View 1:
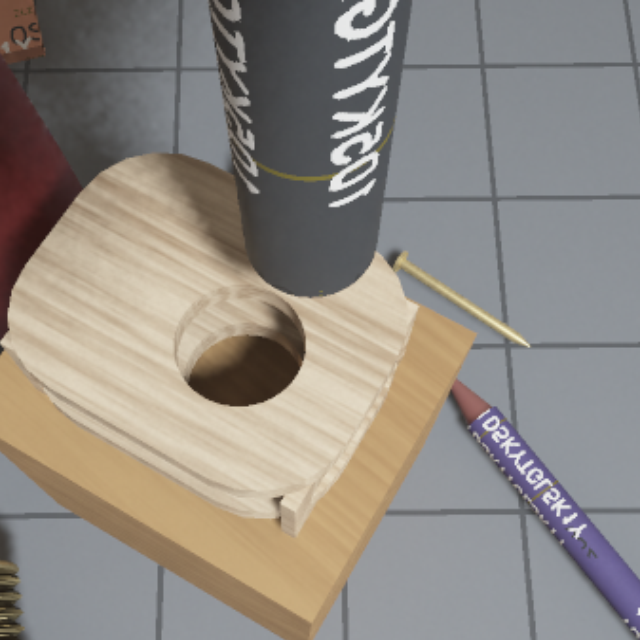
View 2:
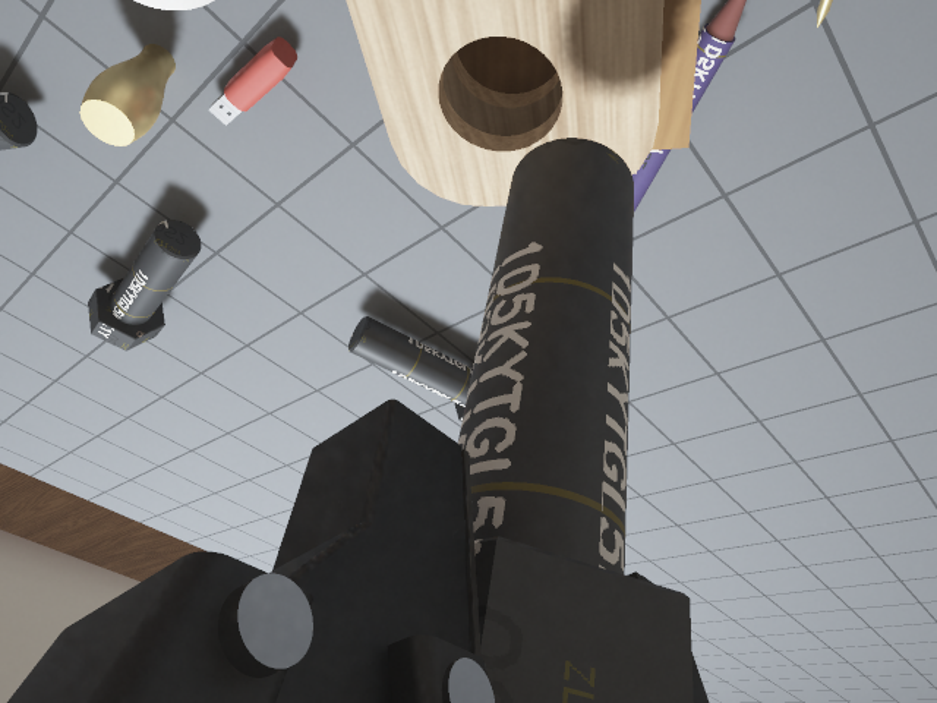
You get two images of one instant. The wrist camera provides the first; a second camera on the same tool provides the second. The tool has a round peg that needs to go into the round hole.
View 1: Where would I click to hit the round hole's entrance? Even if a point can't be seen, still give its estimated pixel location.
[239, 344]

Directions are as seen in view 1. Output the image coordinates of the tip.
[310, 240]

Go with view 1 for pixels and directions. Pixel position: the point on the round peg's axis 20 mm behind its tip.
[310, 162]

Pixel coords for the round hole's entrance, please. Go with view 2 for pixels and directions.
[499, 98]

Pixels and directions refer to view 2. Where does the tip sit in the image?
[571, 187]

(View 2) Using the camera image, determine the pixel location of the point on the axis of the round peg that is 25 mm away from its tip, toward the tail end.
[559, 296]

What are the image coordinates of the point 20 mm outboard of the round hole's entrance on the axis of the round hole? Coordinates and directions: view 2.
[486, 165]

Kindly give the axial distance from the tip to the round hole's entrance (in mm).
19.3

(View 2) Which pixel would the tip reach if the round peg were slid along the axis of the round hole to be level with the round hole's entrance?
[576, 120]

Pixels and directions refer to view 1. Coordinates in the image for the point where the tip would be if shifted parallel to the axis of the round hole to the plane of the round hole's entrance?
[308, 299]

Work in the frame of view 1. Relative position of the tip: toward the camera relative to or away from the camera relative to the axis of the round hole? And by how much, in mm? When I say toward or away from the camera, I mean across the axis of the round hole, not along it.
7.9 mm away

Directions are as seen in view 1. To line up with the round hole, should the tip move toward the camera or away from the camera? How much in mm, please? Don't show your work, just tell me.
7.9 mm toward

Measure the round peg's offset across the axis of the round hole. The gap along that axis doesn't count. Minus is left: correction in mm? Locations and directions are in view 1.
-12.3 mm

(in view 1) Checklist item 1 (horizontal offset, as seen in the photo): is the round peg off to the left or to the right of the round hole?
Right

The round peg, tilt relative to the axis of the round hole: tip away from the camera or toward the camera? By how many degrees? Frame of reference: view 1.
1° away

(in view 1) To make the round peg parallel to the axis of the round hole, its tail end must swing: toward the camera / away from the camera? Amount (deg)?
1° away
